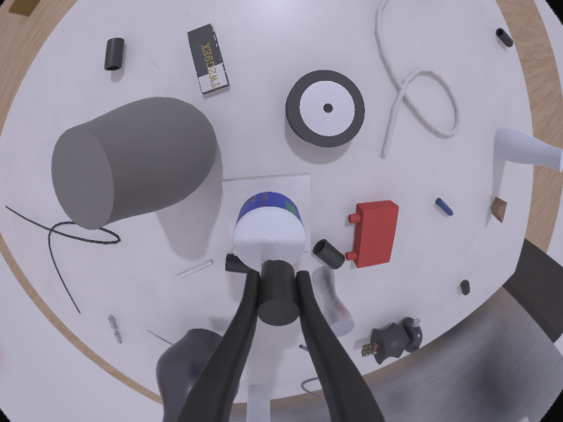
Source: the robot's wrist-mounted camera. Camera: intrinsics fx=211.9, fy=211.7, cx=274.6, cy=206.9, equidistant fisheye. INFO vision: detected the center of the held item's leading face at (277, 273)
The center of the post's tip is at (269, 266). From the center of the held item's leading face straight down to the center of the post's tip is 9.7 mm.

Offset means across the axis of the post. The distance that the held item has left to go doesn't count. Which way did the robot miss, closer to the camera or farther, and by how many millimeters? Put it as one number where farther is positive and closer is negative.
-3.1 mm

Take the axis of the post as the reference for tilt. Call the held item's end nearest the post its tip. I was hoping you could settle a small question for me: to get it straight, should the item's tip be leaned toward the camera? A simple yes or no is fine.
Yes

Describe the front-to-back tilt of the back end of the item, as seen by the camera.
Leaning toward the camera

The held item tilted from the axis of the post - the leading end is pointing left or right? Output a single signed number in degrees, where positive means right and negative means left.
2

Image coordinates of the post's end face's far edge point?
(270, 273)

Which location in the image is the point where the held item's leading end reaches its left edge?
(261, 273)

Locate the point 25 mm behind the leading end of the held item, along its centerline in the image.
(278, 311)

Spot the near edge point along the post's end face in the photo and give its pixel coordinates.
(269, 258)

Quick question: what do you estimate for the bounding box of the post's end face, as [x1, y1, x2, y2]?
[260, 258, 279, 273]

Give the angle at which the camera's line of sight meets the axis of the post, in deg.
38°

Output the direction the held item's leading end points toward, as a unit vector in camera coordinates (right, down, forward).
[0.00, -0.33, 0.95]

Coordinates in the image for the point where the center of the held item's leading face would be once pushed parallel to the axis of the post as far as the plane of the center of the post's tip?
(277, 261)

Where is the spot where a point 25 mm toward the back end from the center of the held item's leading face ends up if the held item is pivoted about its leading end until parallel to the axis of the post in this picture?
(280, 313)
